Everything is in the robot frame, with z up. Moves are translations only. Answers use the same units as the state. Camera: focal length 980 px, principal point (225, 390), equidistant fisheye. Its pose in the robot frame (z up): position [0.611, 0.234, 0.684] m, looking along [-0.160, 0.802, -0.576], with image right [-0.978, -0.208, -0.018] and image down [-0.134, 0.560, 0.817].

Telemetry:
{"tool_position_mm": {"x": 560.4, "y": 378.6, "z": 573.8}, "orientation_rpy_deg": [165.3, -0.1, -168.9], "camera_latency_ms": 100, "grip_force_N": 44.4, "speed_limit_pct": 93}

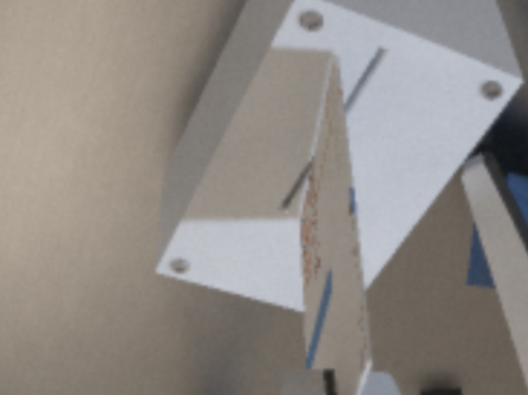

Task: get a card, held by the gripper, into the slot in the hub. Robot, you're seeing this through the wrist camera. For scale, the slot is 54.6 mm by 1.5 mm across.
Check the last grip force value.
44.4 N

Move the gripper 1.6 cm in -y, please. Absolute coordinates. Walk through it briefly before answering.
Now at {"x": 560.4, "y": 378.6, "z": 573.8}
Move by {"x": 0.0, "y": -16.0, "z": 0.0}
x: 560.4 + 0.0 = 560.4
y: 378.6 - 16.0 = 362.6
z: 573.8 + 0.0 = 573.8
Answer: {"x": 560.4, "y": 362.6, "z": 573.8}
